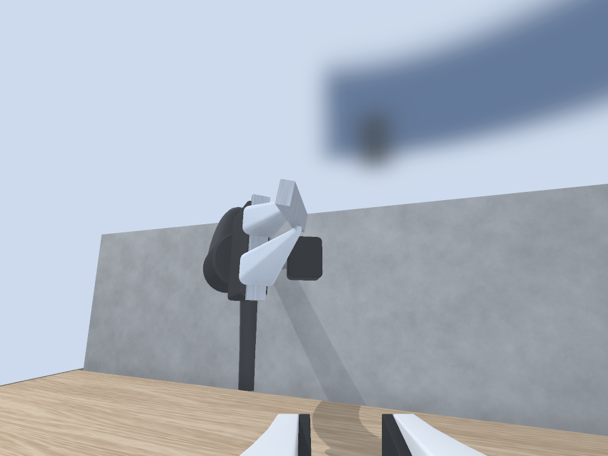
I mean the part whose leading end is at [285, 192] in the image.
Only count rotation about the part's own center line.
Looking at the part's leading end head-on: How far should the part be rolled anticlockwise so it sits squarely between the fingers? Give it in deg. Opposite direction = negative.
+12
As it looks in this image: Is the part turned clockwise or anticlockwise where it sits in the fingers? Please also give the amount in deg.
Clockwise, 12 degrees
